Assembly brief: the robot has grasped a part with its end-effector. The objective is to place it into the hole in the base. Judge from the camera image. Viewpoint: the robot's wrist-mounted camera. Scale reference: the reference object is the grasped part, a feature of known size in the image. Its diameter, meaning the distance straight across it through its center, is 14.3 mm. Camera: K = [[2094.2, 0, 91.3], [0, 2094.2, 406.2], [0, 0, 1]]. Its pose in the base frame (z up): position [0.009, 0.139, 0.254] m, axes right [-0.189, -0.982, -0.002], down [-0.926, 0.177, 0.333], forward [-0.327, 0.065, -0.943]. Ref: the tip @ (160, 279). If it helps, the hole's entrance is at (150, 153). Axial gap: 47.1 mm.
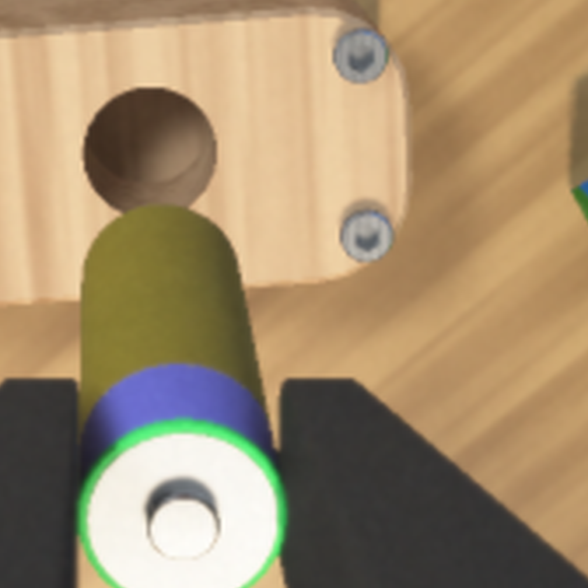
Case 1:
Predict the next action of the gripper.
Tilt the part's tail end 3.2° up in the image, pivoting on its tip. Move the part 1.0 mm up in the image. Then slide it straight in.
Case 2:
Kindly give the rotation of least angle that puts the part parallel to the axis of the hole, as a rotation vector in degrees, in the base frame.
[1, 3, 0]
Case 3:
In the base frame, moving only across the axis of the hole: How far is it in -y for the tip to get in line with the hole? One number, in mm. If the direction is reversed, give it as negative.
0.3
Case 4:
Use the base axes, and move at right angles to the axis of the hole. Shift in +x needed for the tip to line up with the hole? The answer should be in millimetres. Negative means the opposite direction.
0.9
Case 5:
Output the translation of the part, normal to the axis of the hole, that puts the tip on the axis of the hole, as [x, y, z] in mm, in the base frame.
[0.9, -0.3, 0.0]
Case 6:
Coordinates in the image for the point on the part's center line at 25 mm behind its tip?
(170, 383)
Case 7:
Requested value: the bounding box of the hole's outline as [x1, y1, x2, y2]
[82, 86, 217, 219]
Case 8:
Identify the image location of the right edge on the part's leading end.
(240, 279)
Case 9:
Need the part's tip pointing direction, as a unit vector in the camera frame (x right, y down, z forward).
[0.00, -0.38, 0.92]
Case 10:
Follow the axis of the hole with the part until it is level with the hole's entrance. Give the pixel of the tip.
(148, 162)
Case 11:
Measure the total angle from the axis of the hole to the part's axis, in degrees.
3.2
